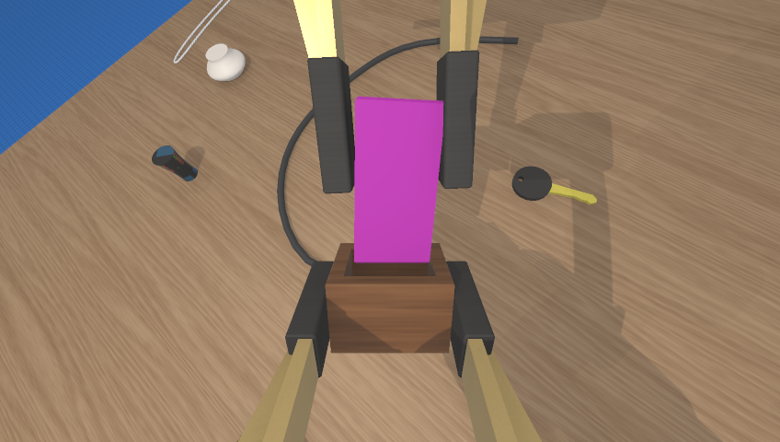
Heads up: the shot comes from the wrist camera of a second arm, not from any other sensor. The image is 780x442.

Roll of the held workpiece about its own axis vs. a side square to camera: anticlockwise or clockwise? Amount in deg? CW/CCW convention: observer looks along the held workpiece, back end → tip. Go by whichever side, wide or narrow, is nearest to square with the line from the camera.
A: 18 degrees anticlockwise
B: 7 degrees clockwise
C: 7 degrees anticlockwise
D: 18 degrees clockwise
C
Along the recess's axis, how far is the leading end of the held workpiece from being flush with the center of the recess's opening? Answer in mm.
4.9 mm
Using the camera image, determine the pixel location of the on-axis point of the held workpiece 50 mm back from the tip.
[397, 107]
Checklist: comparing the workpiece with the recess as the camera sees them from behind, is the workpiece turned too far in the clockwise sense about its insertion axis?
No
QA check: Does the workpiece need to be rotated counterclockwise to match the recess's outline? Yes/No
No
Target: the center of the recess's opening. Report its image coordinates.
[389, 260]
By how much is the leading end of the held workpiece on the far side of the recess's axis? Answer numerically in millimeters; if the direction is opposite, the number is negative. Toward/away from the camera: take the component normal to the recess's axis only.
-3.4
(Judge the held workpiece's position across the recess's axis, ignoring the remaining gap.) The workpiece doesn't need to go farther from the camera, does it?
Yes, it does.
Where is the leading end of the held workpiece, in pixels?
[390, 253]
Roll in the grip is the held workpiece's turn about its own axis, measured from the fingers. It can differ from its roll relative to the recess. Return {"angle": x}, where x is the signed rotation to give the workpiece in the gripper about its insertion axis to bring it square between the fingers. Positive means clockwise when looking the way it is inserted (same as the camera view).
{"angle": 5}
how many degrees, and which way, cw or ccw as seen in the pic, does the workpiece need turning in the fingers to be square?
5° cw
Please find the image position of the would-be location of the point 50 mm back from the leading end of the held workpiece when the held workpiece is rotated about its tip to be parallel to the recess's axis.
[390, 107]
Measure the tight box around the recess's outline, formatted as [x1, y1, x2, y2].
[343, 248, 436, 276]
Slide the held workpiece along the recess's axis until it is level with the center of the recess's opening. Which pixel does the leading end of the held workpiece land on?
[390, 265]
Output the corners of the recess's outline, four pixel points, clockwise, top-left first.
[351, 248], [428, 248], [436, 276], [343, 276]
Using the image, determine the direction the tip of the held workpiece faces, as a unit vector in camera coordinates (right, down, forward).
[-0.05, 0.93, 0.35]
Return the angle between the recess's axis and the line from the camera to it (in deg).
62 degrees
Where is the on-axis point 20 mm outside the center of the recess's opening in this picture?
[389, 211]
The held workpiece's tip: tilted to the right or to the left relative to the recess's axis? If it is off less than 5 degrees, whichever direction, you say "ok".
ok
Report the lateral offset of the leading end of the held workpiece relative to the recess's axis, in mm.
3.4 mm
